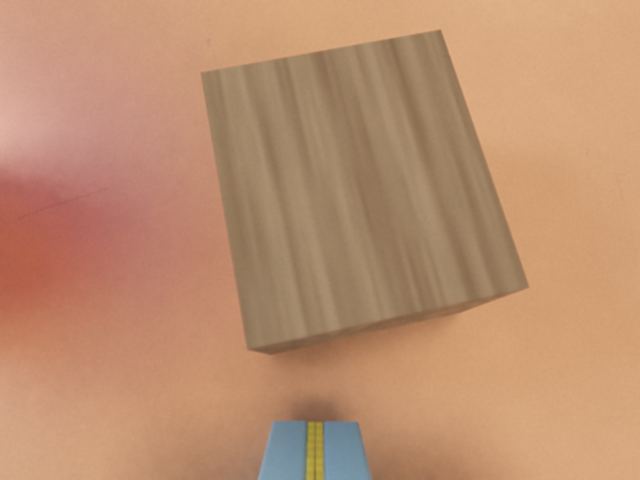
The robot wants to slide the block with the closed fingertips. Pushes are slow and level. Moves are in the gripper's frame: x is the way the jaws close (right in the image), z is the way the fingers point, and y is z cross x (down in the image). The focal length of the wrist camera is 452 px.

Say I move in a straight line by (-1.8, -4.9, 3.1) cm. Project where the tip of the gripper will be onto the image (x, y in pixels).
(247, 217)

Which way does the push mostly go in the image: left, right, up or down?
up

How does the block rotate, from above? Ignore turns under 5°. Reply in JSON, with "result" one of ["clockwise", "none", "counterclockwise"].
{"result": "clockwise"}
